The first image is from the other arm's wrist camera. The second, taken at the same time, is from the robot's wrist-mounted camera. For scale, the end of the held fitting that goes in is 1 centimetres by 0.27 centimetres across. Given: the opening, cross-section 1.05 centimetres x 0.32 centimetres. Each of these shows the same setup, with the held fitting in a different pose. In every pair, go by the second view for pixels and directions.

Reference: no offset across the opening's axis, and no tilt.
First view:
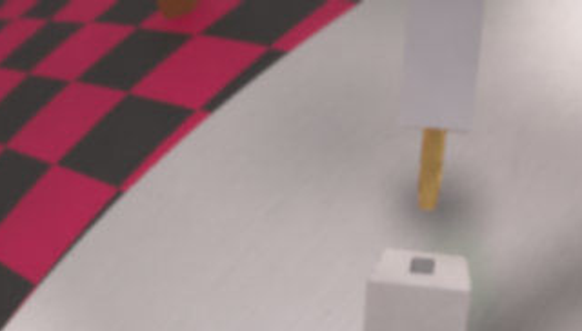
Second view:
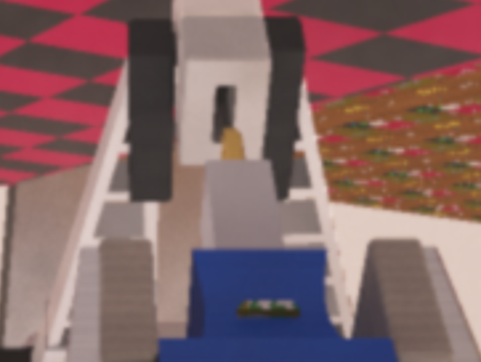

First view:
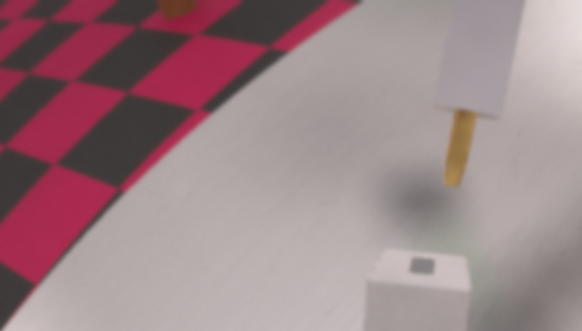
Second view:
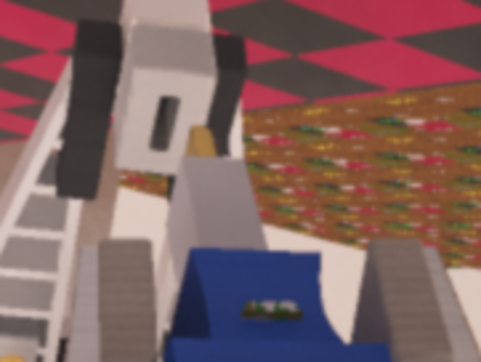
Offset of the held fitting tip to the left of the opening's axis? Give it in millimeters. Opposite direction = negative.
-4

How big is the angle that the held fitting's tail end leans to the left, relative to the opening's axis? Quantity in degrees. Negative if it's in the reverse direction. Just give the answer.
-5

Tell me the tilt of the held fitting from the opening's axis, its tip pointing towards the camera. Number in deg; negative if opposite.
1
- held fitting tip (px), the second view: (192, 144)
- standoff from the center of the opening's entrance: 11 mm

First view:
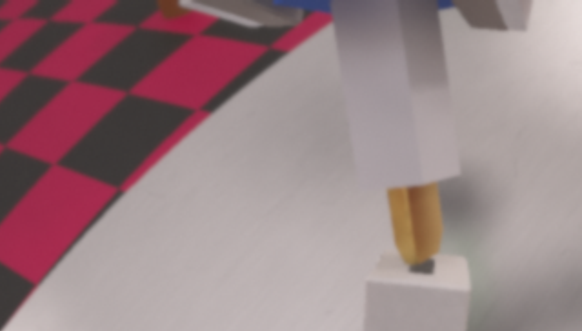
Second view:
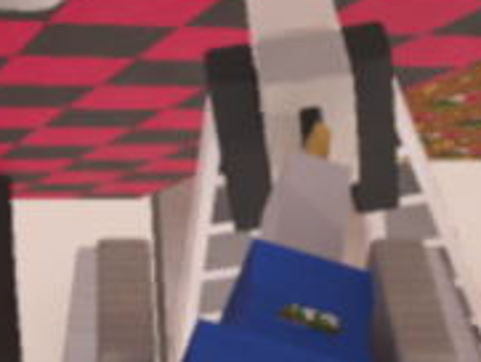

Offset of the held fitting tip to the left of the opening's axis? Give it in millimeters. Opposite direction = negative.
0

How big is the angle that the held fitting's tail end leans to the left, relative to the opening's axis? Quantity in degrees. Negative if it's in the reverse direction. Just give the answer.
13
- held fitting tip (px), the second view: (313, 141)
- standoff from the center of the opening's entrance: 1 mm
